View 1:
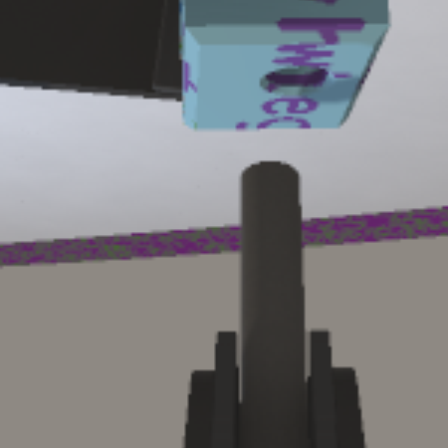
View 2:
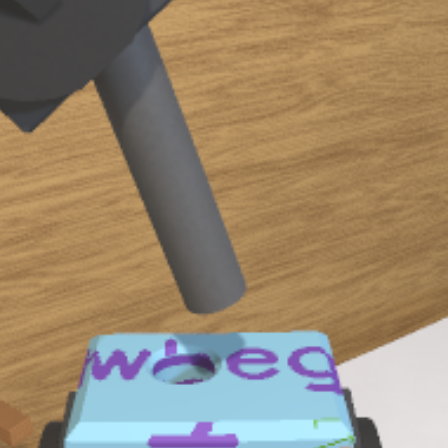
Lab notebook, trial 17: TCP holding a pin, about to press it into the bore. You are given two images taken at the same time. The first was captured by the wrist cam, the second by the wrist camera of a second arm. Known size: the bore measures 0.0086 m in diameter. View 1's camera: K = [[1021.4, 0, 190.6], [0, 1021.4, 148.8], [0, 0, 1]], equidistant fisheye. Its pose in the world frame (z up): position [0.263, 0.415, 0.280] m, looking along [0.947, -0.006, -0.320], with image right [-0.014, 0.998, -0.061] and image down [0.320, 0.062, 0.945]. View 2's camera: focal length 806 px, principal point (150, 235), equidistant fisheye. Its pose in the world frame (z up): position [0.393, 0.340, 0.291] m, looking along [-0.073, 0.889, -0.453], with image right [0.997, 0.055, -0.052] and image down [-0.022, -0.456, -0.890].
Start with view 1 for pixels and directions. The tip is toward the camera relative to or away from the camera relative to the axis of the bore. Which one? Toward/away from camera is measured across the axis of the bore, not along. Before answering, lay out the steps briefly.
View 1: tip at (270, 178), bore at (297, 81)
View 2: tip at (216, 295), bore at (183, 363)
Let g be the gap along the axis, d the offset away from view 1's camera, and s the offset to the right in view 1
s ≈ -4.5 mm
In view 1 it looks 12.8 mm out along the axis: 0.93 g + 0.37 d + 0.01 s = 12.8
In view 2 it looks 4.3 mm across the axis (right is positive): 1.0 d - 0.08 s = 4.3
Solving: g = 12.2 mm, d = 3.9 mm
Final answer: Away
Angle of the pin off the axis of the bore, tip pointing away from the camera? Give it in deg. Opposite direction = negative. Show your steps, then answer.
If it were straight, the pin would be seen about 73° from end-on
It's seen about 55° from end-on
Its back end leans 73 - 55 = 18° toward the camera, so its tip points away from the camera
Final answer: +18
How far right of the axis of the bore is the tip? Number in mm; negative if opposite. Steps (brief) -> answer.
Tip at (270, 178), bore at (297, 81)
Gap along the axis ≈ 12.2 mm
Pushed straight in, it lands at (265, 93)
Its miss has a component of 32.8 px left
Scale that way ≈ 7.31 px/mm
Offset = 32.8 / 7.31 = 4.5 mm
Final answer: -4.5
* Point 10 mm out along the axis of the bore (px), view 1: (302, 151)
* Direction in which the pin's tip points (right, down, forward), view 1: [0.03, -0.80, 0.59]
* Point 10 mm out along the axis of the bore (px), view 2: (181, 297)
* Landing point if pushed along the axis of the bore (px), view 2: (216, 379)
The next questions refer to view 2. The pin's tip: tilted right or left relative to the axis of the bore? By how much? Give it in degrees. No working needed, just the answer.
18° right
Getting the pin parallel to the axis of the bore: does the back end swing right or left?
Right
